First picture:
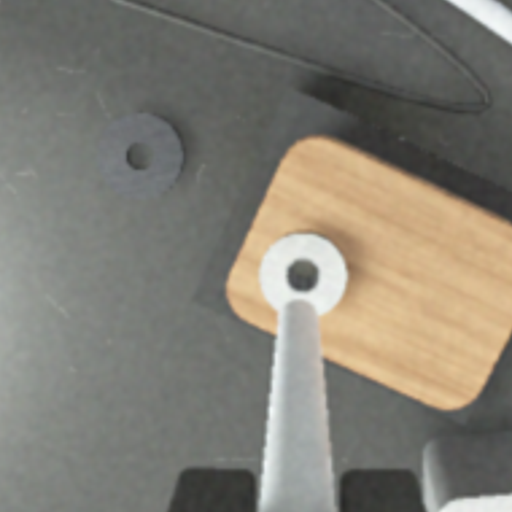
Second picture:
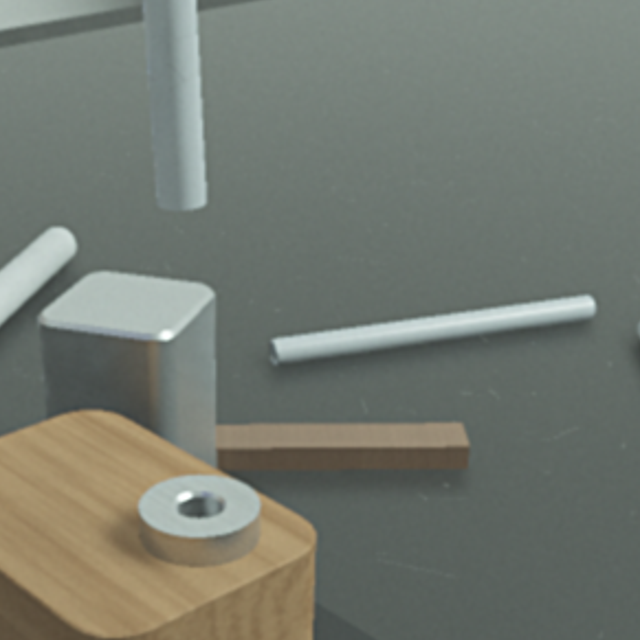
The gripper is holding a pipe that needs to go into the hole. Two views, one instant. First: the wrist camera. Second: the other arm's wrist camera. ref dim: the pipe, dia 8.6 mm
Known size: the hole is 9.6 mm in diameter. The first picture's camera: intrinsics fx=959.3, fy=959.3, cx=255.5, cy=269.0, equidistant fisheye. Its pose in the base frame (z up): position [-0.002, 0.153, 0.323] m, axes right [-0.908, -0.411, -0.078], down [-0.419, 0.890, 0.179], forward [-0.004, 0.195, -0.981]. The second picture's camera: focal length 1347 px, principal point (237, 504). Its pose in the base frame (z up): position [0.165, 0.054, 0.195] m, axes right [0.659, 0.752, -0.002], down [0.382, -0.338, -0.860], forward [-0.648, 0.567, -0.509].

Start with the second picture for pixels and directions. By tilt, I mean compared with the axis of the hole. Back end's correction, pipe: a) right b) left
a

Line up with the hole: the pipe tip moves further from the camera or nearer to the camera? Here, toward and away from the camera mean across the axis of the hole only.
Further

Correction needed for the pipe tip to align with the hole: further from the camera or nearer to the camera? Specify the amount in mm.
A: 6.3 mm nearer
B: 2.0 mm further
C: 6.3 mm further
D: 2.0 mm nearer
B

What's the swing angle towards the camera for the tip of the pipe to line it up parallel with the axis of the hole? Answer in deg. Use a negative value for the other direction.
0
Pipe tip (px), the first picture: (298, 318)
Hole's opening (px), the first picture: (302, 276)
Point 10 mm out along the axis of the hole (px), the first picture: (301, 283)
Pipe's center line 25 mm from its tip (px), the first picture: (298, 346)
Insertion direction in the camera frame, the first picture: [0.08, -0.18, 0.98]
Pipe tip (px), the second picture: (181, 202)
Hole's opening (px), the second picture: (199, 504)
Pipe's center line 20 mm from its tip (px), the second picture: (174, 87)
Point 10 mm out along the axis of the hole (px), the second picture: (198, 461)
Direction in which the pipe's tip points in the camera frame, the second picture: [0.04, 0.86, 0.51]
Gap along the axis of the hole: 63.4 mm
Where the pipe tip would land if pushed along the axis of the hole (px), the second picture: (189, 510)
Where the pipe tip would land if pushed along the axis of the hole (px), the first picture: (306, 266)
